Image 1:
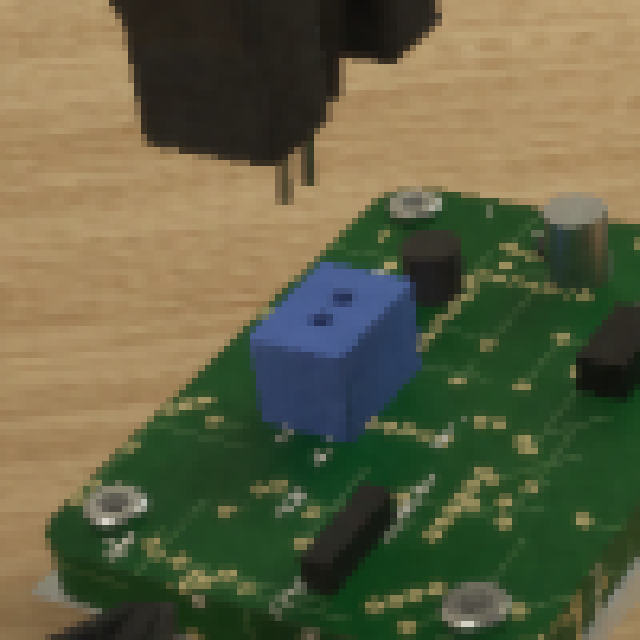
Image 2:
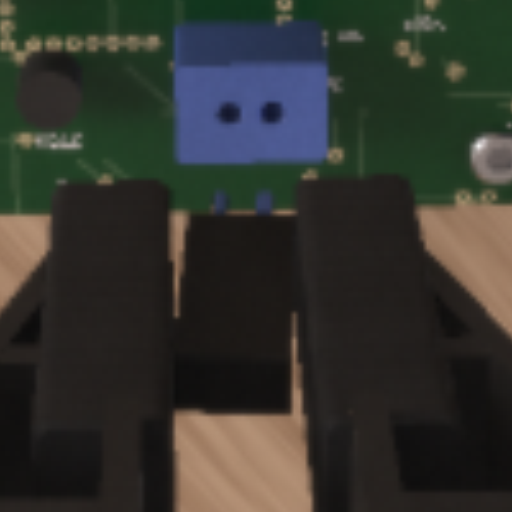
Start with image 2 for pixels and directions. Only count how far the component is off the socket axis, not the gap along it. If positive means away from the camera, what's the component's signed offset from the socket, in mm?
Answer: +2.4 mm
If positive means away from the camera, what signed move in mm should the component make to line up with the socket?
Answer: -2.4 mm
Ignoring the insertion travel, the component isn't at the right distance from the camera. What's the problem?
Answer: It's too far from the camera.
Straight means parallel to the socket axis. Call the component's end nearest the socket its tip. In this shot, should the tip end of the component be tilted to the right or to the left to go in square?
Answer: It should be tilted to the left.
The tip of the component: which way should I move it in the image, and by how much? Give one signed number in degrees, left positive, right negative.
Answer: 3.0°
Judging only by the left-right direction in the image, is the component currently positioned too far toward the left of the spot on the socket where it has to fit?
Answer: Yes
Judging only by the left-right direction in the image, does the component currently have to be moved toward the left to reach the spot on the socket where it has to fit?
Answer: No
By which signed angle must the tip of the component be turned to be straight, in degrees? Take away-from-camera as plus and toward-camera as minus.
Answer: -4.9°
